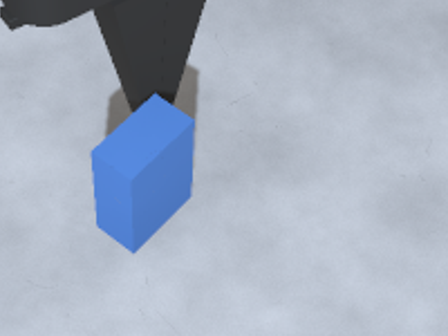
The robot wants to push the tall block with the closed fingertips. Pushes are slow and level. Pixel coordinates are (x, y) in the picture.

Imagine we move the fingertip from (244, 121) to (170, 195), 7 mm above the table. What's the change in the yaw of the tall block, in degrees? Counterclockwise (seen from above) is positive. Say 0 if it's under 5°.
-16
